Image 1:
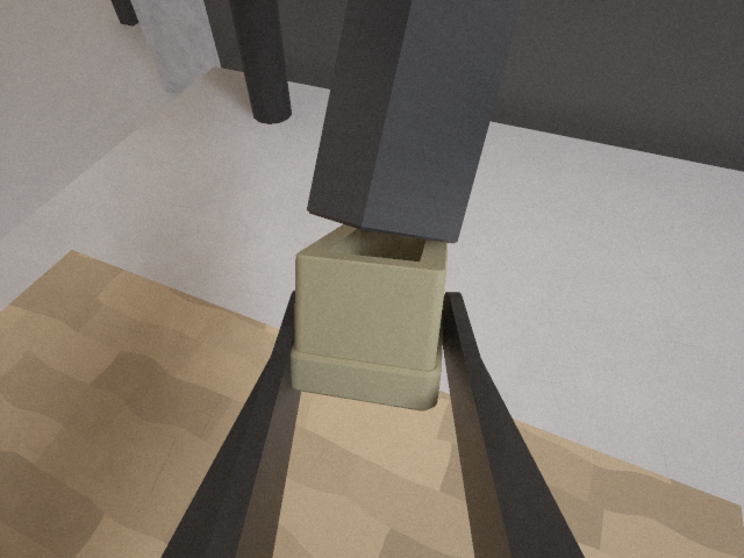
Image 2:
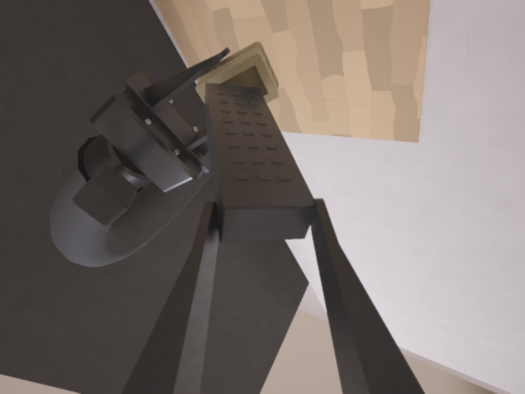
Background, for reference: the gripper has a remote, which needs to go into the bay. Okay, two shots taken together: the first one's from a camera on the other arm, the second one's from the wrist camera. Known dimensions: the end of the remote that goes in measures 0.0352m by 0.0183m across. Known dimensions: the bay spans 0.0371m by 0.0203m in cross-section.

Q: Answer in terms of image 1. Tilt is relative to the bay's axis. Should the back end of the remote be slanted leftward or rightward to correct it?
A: It should be slanted leftward.
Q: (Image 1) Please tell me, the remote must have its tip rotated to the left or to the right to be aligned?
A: To the right.
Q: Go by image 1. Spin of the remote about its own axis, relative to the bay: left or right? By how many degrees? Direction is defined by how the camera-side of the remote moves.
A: left, 35°
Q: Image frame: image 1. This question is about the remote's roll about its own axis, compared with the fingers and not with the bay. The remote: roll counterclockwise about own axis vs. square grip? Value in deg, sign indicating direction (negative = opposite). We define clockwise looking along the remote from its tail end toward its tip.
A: -11
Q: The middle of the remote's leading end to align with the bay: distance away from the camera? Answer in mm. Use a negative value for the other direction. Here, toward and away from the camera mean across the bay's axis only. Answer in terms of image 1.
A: 5
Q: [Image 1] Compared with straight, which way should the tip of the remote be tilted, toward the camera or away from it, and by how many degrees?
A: Away from the camera, 7°
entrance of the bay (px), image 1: (385, 240)
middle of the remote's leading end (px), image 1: (386, 229)
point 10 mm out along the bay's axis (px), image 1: (388, 200)
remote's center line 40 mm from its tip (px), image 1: (427, 55)
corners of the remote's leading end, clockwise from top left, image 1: (310, 213), (404, 229), (453, 243), (360, 229)
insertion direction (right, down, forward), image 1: [-0.07, 0.95, 0.29]
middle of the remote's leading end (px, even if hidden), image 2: (231, 98)
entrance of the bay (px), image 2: (237, 92)
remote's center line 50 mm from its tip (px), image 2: (242, 135)
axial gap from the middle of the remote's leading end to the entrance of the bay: 4 mm
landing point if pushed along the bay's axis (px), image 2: (231, 96)
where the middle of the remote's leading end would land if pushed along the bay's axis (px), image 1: (385, 244)
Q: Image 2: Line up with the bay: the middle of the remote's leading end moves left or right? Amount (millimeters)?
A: right, 3 mm
